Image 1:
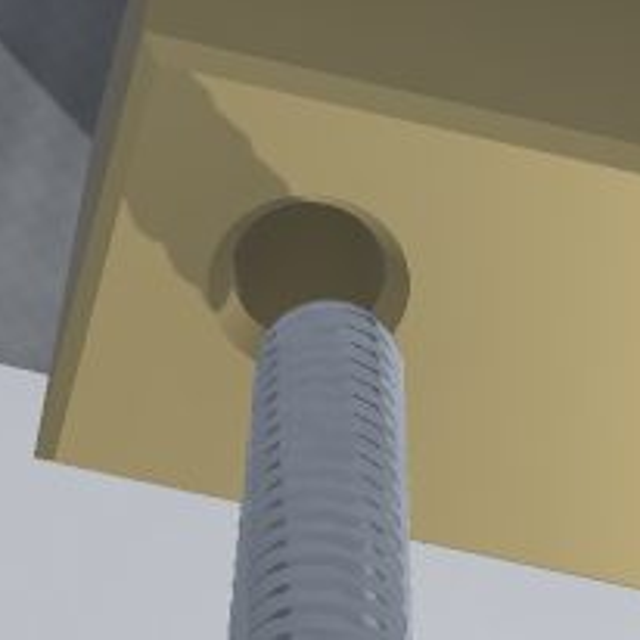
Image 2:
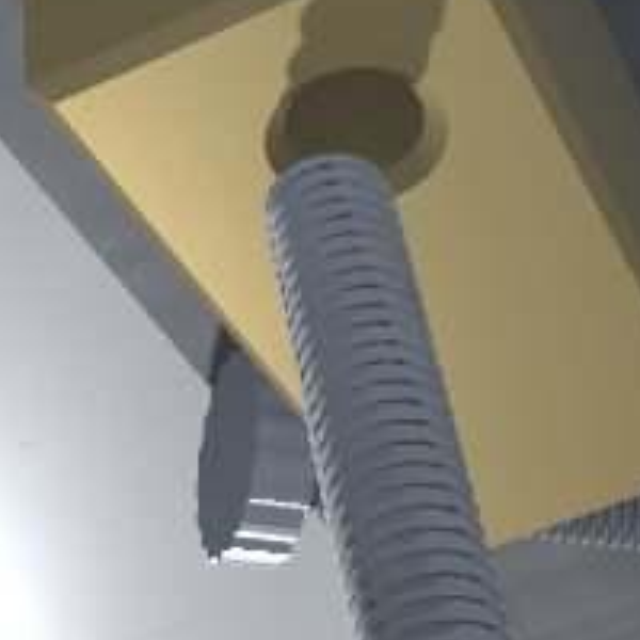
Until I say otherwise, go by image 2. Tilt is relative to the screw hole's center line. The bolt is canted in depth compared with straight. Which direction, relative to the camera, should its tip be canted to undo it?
Toward the camera

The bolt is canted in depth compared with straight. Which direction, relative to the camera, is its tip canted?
Away from the camera

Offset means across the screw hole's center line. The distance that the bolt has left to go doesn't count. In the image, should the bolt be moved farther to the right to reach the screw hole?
Yes

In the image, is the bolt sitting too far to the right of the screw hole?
No

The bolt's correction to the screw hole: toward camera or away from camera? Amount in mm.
Toward camera, 2.8 mm.

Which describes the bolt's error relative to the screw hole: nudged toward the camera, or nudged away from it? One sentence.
It's nudged away from the camera.

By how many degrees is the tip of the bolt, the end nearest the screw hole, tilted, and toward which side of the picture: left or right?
4° to the left
